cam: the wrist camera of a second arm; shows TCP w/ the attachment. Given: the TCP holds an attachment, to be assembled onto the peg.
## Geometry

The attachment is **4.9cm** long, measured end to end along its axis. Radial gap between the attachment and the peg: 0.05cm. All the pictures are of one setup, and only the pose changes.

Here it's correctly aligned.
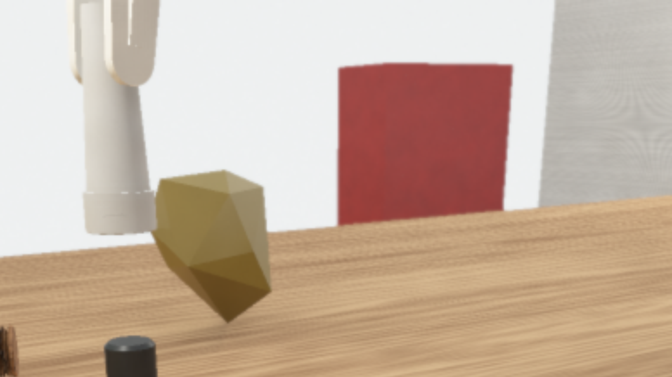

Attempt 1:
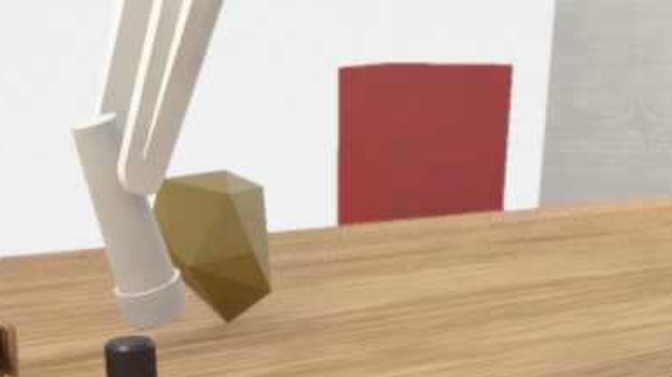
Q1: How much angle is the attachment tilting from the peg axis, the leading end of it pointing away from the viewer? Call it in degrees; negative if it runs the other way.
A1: 10

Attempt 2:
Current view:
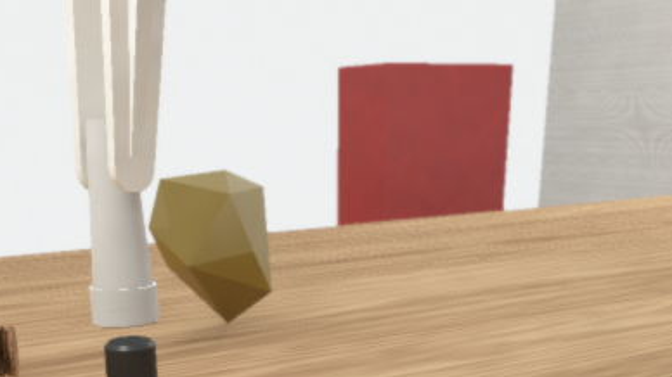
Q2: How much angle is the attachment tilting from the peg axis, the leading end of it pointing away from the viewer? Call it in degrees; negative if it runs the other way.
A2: -2
